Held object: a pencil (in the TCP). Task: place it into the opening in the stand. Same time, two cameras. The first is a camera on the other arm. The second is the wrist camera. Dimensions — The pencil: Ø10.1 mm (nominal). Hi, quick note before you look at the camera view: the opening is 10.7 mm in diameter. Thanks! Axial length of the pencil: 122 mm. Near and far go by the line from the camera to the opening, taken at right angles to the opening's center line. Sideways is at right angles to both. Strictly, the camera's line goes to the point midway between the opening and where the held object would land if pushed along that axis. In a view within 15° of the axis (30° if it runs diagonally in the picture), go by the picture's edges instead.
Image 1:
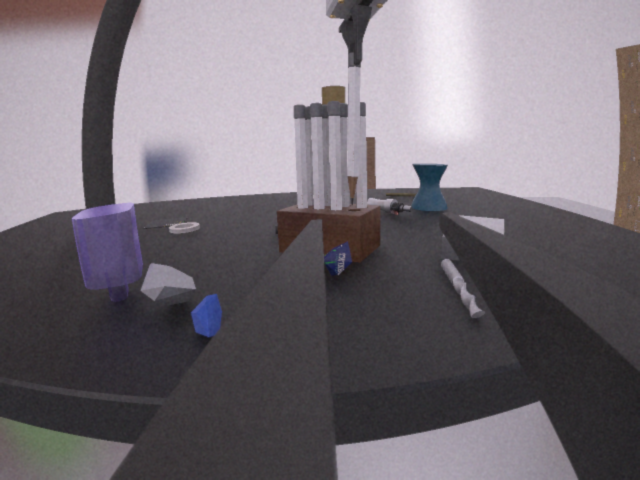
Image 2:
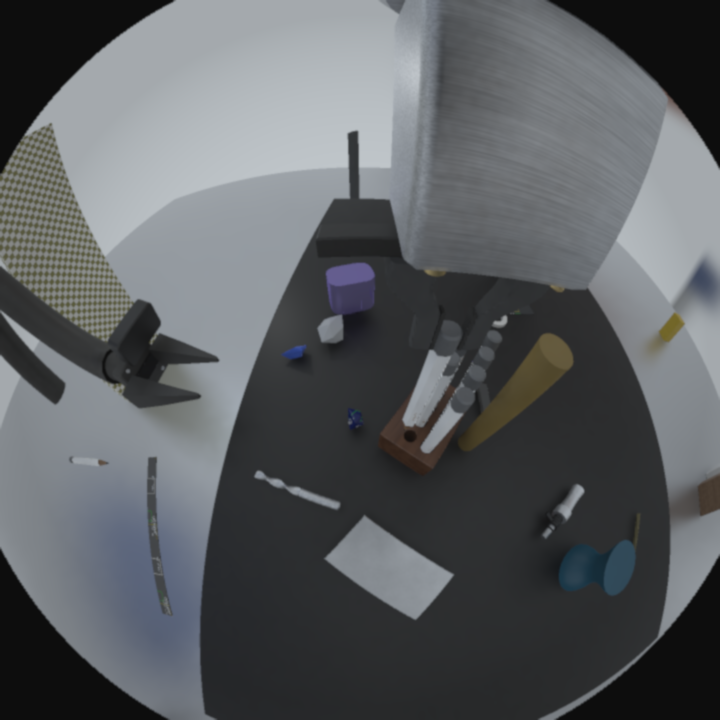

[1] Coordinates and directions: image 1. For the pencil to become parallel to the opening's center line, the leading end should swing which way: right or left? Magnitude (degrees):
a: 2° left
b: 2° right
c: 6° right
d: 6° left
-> b
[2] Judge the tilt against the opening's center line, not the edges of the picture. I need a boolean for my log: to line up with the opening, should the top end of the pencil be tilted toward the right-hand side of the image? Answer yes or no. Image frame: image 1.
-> no
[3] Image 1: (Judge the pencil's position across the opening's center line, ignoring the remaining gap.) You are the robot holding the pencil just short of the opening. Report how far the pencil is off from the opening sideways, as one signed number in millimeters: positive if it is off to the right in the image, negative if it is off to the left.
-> -1.9 mm
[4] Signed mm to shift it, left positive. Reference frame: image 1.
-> -1.9 mm
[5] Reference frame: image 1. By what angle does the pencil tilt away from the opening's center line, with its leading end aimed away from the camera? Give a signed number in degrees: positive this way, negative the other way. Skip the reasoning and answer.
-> -1
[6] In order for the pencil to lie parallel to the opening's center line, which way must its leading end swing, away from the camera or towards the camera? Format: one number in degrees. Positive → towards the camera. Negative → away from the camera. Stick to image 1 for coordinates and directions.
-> -1
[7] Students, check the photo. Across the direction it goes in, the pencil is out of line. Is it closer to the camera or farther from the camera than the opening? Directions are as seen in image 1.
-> Closer
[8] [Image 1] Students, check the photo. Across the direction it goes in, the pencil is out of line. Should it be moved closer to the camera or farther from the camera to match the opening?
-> Farther
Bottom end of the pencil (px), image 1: (352, 205)
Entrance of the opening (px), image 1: (354, 210)
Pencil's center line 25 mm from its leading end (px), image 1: (352, 173)
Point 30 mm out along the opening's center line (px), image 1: (353, 173)
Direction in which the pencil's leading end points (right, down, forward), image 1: [-0.01, 0.97, 0.24]
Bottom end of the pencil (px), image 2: (404, 430)
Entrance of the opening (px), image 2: (410, 435)
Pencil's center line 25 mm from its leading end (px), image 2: (409, 419)
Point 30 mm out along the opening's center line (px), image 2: (417, 422)
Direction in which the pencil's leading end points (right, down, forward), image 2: [0.01, 0.54, 0.84]
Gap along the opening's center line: 5.0 mm
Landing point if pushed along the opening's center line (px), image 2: (403, 432)
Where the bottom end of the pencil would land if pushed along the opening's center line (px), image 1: (352, 211)
